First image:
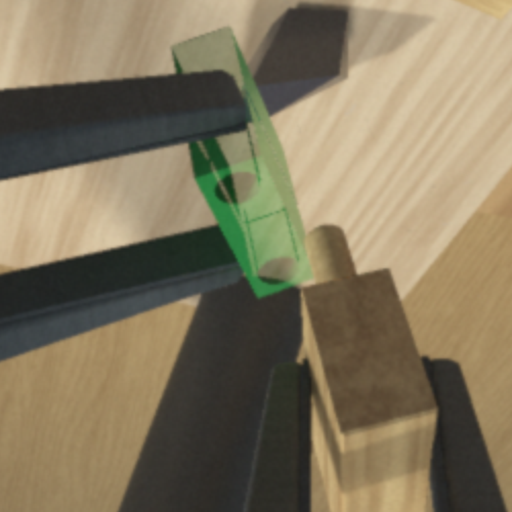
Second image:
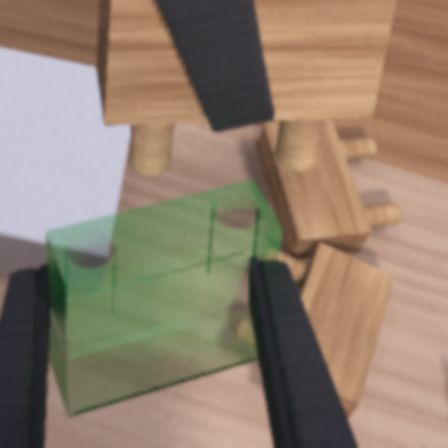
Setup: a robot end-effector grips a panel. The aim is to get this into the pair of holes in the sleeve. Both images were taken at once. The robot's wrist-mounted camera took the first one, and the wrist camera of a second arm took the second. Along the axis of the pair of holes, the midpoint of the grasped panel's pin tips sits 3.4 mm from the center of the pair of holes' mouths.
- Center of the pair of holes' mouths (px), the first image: (259, 231)
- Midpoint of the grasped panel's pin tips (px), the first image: (324, 276)
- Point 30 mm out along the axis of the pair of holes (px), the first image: (298, 404)
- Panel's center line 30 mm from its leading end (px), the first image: (376, 453)
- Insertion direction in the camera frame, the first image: [-0.22, -0.63, 0.74]
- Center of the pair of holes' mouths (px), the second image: (164, 229)
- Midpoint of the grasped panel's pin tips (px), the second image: (222, 161)
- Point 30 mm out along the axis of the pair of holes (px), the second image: (171, 68)
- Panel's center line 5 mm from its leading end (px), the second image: (225, 136)
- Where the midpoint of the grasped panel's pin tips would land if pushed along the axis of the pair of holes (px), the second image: (221, 178)
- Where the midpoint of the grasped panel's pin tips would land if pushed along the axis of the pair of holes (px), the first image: (319, 259)
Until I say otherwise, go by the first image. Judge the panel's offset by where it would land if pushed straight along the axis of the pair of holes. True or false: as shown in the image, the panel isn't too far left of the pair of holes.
True
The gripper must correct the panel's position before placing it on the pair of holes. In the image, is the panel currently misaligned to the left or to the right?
To the right
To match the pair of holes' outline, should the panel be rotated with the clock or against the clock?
against
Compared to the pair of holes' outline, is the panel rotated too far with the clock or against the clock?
with
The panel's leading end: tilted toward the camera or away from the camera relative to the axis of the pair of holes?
Toward
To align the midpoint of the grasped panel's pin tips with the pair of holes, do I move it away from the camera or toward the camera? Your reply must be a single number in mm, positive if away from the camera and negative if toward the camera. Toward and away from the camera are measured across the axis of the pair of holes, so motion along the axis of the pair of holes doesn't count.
-11.1
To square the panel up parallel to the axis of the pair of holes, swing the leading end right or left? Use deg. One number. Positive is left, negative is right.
-1.2
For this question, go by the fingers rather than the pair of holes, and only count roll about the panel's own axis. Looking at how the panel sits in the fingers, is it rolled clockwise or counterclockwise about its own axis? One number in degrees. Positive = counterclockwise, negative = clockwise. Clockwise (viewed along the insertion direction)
-0.4
